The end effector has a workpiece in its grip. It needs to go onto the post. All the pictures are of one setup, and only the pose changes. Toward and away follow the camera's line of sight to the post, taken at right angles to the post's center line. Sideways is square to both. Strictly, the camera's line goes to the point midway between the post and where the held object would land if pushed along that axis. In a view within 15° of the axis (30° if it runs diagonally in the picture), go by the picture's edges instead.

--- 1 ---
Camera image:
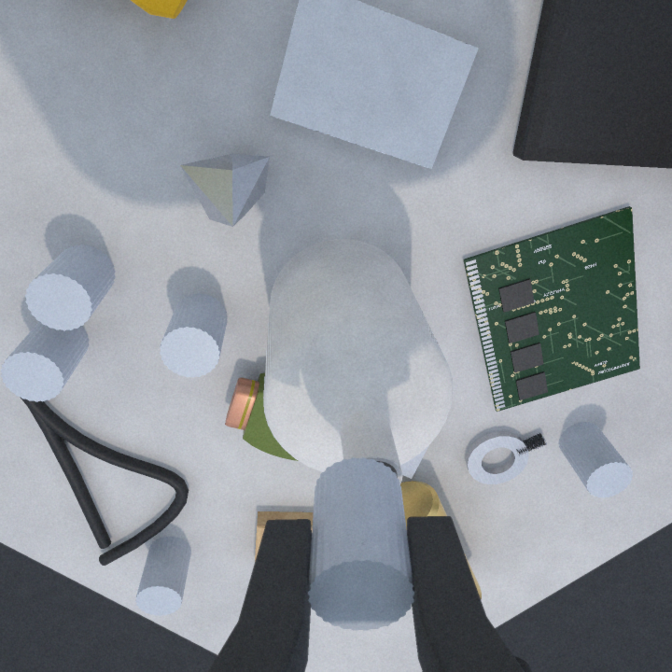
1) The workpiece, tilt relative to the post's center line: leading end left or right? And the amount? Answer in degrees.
right, 5°

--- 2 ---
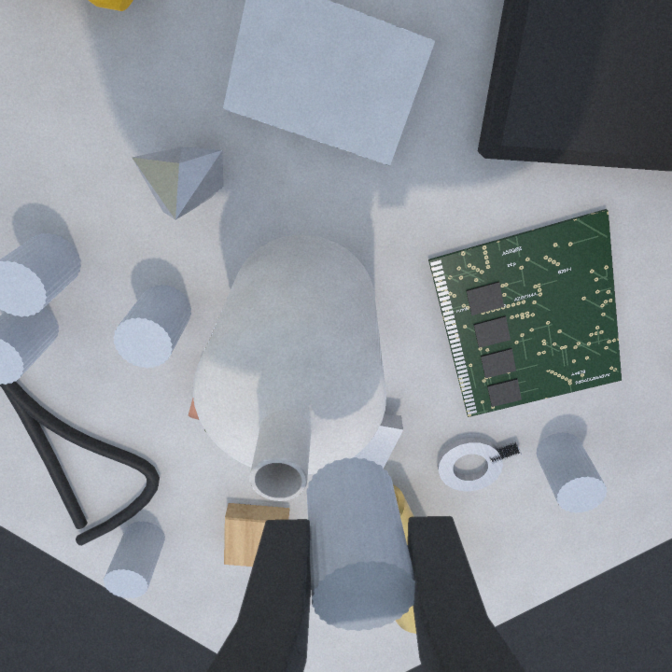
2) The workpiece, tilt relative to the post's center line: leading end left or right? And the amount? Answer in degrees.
left, 5°

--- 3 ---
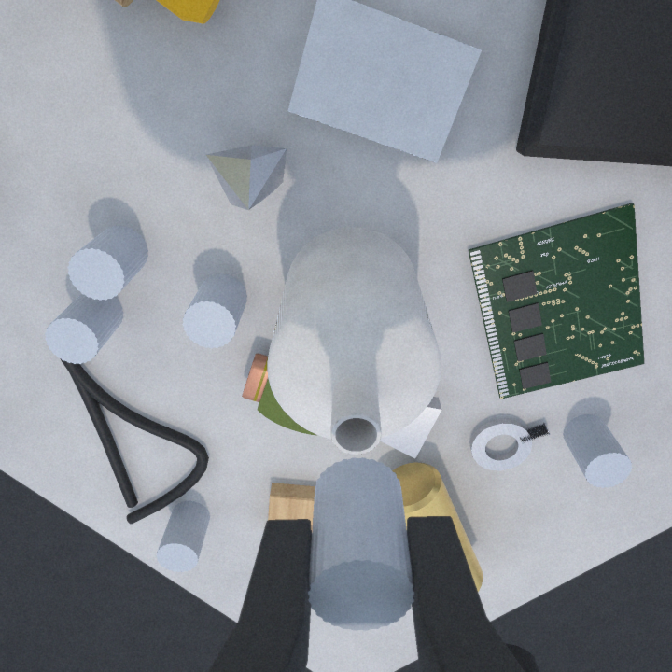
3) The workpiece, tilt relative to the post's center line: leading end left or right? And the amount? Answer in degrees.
0°

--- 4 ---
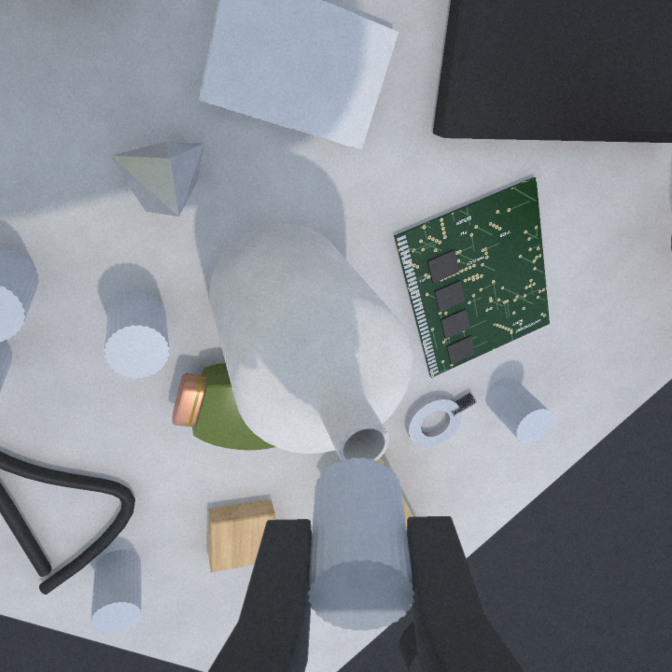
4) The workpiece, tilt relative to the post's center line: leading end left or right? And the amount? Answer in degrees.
right, 16°

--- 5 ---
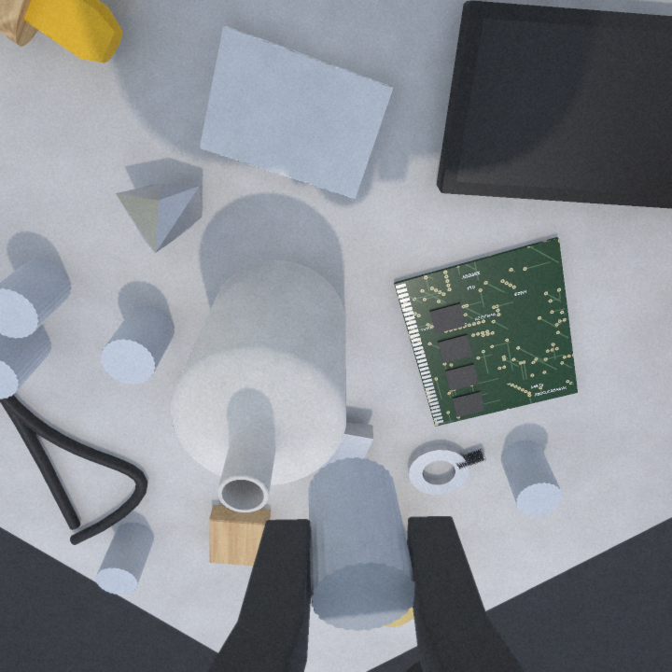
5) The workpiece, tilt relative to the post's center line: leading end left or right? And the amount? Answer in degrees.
left, 4°

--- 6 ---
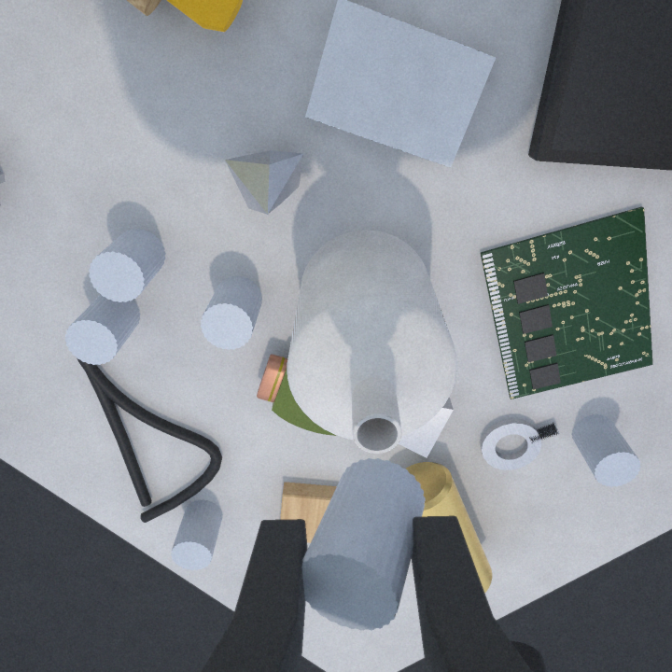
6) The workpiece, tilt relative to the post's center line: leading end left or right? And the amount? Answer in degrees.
right, 18°

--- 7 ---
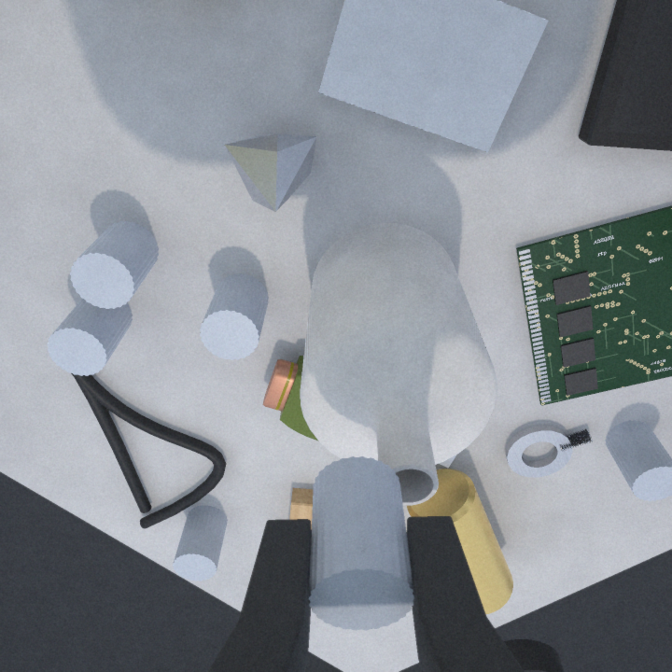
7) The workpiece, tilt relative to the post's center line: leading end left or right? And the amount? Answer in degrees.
left, 1°

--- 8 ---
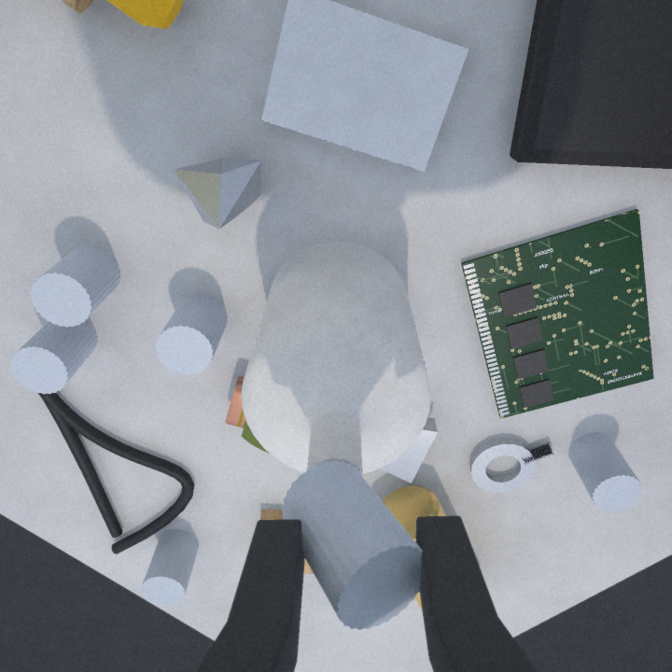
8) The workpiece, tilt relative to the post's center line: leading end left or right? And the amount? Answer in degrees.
left, 27°
